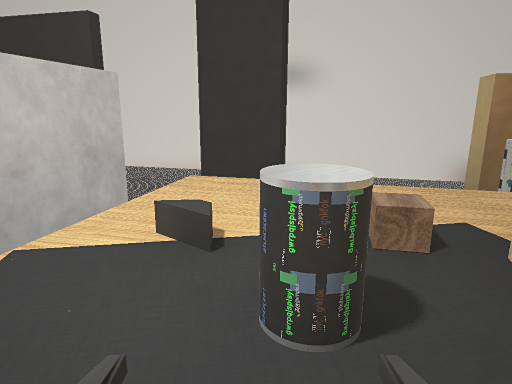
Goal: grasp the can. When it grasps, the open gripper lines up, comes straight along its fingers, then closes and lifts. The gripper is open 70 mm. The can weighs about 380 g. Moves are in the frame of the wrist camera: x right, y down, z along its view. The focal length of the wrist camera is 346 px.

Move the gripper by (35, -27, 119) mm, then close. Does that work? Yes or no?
No

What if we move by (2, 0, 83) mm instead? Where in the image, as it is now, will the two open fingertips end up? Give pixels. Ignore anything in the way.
(190, 283) and (325, 283)

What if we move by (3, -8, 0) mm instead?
(139, 335) and (390, 335)

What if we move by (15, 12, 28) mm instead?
(199, 356) and (393, 356)

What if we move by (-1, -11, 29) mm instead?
(154, 293) and (347, 293)

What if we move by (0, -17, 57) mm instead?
(174, 261) and (333, 262)
